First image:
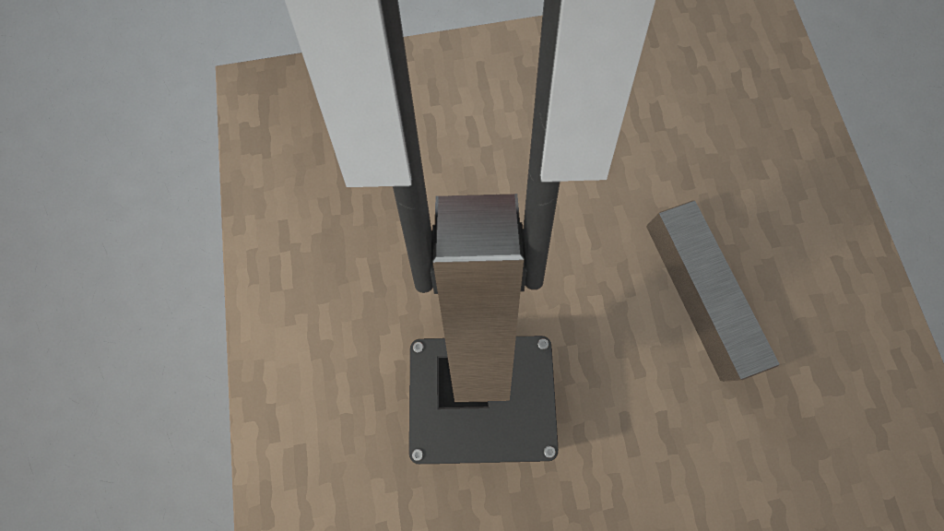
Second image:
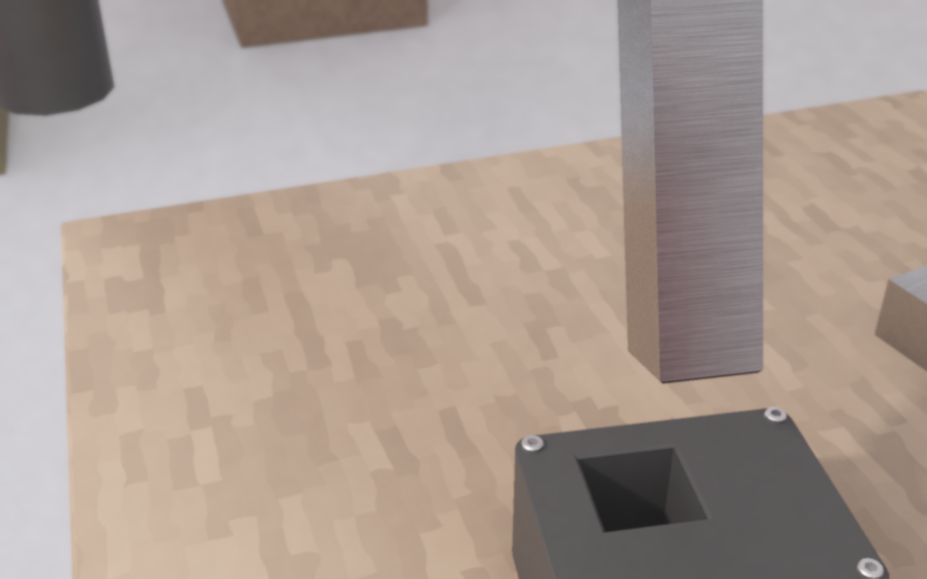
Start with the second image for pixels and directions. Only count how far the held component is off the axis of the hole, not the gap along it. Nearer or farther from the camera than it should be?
farther
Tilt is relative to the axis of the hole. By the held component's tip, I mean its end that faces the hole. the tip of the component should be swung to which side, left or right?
left
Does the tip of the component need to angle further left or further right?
Further left
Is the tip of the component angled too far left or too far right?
Too far right
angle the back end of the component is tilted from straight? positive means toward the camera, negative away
-19°
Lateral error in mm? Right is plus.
10 mm
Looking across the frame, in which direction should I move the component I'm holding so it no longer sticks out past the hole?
To the left.
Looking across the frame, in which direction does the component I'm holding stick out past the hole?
To the right.
